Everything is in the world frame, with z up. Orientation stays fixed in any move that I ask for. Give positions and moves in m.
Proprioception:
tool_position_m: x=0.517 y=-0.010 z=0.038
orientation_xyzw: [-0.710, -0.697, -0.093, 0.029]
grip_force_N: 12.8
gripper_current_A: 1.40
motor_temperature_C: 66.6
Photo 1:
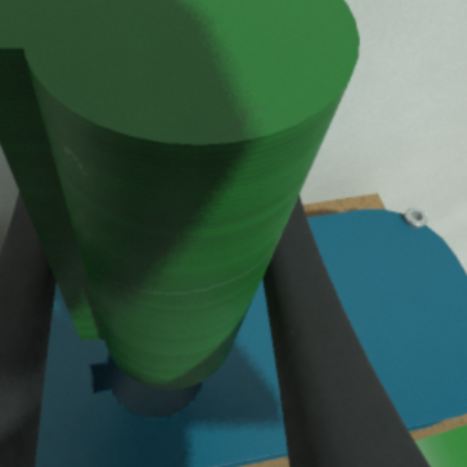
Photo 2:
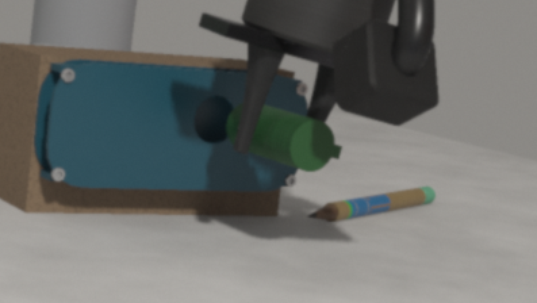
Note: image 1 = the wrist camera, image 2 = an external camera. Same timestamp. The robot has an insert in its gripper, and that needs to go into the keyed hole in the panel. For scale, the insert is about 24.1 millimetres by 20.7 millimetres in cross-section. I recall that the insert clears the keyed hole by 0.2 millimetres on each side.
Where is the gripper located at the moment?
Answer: x=0.517 y=-0.010 z=0.038
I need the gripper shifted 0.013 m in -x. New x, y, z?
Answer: x=0.504 y=-0.010 z=0.038
